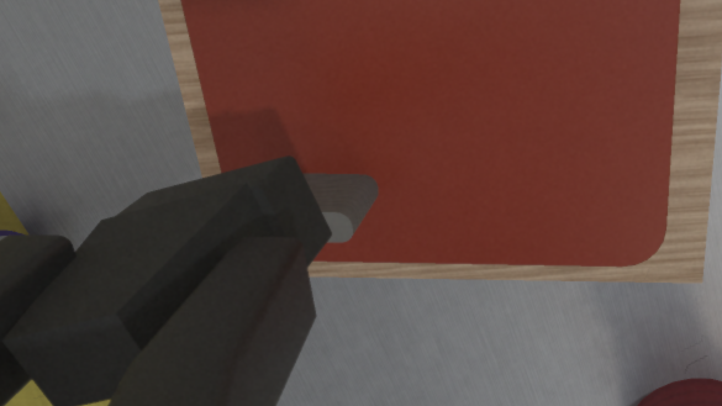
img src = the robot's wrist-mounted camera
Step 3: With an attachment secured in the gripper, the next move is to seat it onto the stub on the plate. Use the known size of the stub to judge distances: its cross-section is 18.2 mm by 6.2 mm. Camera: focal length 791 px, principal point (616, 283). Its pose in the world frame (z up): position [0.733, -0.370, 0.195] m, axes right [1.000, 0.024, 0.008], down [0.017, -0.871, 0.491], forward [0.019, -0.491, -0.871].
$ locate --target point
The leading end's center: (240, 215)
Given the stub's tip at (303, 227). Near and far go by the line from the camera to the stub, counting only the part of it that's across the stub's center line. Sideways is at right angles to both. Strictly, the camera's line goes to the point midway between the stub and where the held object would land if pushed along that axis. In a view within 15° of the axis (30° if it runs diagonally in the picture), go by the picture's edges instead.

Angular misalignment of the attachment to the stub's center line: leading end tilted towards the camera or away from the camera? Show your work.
Leading end at (240, 215)
30 mm back along its center line: (138, 313)
If it were straight, that would be at (145, 311)
The difference has a component of 5.6 px away from the camera
At about 6.09 px/mm, that's 5.6 / 6.09 = 0.9 mm
Its rear end leans asin(0.9 / 30) = 2° that way, so its leading end points towards the camera
=> Towards
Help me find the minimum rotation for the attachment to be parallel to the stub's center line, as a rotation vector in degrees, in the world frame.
[0, 2, 0]
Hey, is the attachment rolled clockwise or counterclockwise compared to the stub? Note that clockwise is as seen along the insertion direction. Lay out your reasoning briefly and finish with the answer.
Across its leading end, its midline runs from (217, 173) to (261, 254)
Matched to the stub, that would run from (229, 172) to (249, 255)
So it's rolled about 16° counterclockwise
=> Counterclockwise
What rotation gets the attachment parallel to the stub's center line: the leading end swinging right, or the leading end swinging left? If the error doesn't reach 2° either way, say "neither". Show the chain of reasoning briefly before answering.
Leading end at (240, 215)
30 mm back along its center line: (138, 313)
If it were straight, that would be at (145, 311)
The difference has a component of 5.0 px left
At about 8.49 px/mm, that's 5.0 / 8.49 = 0.6 mm
Its rear end leans asin(0.6 / 30) = 1° that way, so its leading end points right
=> neither
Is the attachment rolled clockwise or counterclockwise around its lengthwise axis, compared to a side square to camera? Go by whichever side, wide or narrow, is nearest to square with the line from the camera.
Clockwise
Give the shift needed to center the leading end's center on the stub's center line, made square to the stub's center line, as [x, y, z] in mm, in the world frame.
[3.0, -10.0, 0.0]
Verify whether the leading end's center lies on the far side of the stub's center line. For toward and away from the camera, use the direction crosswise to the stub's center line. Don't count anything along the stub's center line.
No
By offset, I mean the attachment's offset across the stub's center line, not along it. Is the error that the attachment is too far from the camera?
No
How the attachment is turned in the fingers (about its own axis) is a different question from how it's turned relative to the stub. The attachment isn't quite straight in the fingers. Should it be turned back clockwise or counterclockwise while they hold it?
It should be turned back clockwise, 16 degrees.
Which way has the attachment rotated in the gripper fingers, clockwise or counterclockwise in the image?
Counterclockwise
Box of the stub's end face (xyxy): [253, 211, 352, 242]
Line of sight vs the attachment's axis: 36°
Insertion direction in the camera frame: [-0.01, -0.49, 0.87]
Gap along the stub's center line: 16.7 mm
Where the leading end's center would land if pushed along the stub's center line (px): (277, 176)
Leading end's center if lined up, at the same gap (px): (270, 269)
